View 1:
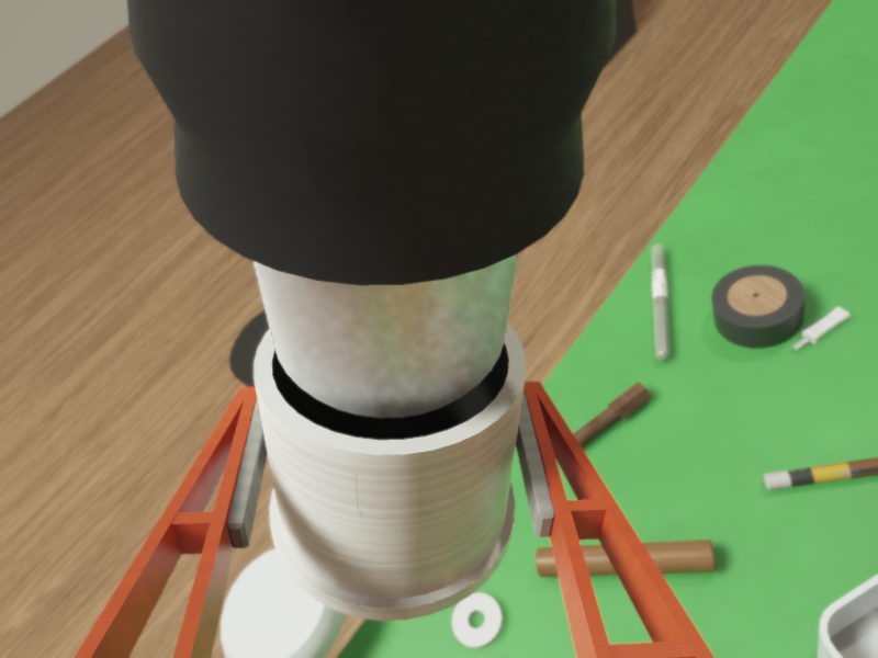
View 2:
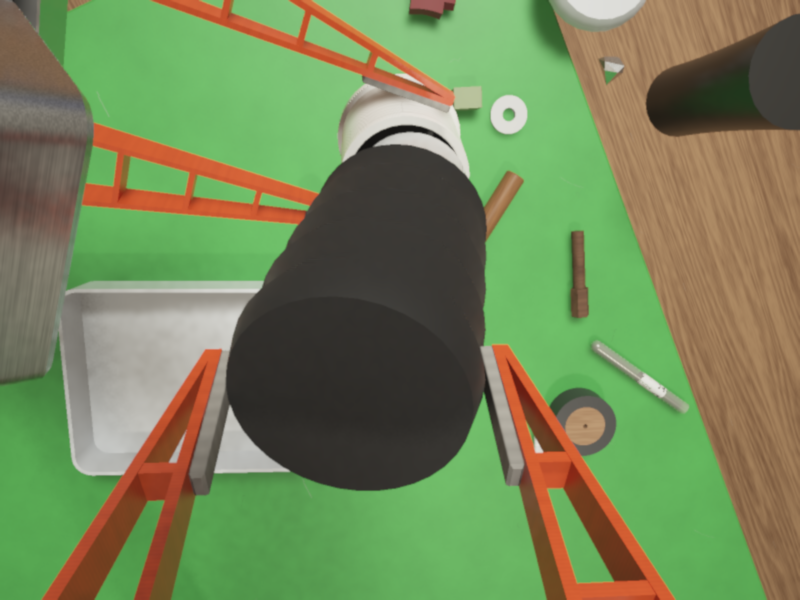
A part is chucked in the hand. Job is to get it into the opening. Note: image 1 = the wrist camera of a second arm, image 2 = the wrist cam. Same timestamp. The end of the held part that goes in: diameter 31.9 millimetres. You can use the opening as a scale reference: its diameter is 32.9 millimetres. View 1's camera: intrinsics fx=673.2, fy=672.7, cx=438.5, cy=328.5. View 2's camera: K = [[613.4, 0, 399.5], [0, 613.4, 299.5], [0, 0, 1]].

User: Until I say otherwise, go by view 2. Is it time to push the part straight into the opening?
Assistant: No. Tilt the part's tail end 9.6° to the right and 6.4° further from the camera, pivoting on its tip. Move the part 1.8 mm to the left and 0.9 mm nearer to the camera. Then guide it straight in.
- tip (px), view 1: x=390, y=327
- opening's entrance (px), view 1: x=391, y=354
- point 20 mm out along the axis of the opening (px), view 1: x=389, y=227
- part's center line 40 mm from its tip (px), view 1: x=379, y=48
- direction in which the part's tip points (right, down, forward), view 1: [-0.03, 0.66, 0.75]
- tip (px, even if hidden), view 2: x=412, y=186
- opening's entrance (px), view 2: x=405, y=179
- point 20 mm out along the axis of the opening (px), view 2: x=409, y=212
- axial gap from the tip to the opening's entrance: 3.2 mm
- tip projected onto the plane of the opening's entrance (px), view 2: x=411, y=181
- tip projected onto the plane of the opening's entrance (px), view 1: x=390, y=345
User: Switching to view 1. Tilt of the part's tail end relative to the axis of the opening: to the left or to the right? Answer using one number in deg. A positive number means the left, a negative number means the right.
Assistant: 0.8
